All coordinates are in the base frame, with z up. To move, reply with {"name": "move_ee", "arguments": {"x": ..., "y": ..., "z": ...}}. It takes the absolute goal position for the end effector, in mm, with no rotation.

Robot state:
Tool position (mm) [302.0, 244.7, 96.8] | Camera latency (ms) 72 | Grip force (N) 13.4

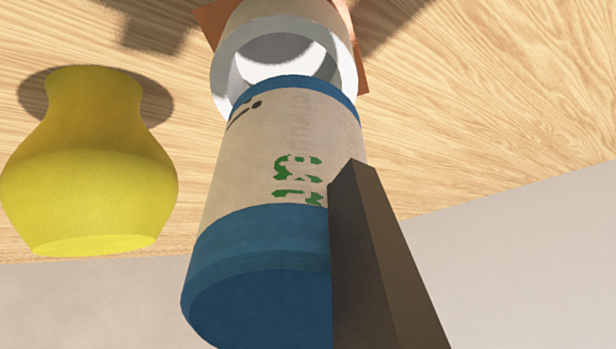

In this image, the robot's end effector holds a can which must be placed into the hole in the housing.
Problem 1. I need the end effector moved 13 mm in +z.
{"name": "move_ee", "arguments": {"x": 302.0, "y": 244.7, "z": 109.8}}
